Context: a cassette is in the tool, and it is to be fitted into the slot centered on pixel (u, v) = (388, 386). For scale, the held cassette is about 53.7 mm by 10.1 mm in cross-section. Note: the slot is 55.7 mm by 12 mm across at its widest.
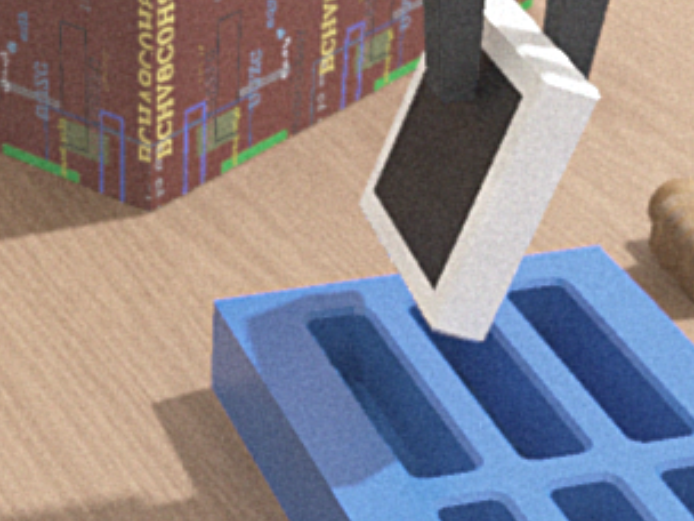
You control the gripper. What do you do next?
Tilt the cassette's top 18.2 degrees to the left and 9.8 degrees nearer to the camera, pivoting on its lower end. Turn it 8.2 degrees anticlockwise, as seen from its top. Shift the cassette 3.1 mm to the left and 12.9 mm nearer to the camera. Then slide it straight in.
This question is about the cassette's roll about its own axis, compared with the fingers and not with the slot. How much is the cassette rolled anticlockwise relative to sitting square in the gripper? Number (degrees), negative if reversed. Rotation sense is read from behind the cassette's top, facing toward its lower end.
-7.0
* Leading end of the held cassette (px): [416, 271]
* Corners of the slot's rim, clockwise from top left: [303, 315], [364, 306], [481, 466], [414, 477]
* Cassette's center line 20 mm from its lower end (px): [462, 168]
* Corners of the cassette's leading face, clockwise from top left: [360, 207], [401, 219], [478, 342], [432, 330]
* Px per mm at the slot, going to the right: 5.7
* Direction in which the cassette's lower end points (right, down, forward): [-0.32, 0.80, 0.50]
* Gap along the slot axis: 16.3 mm
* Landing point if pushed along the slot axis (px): [408, 351]
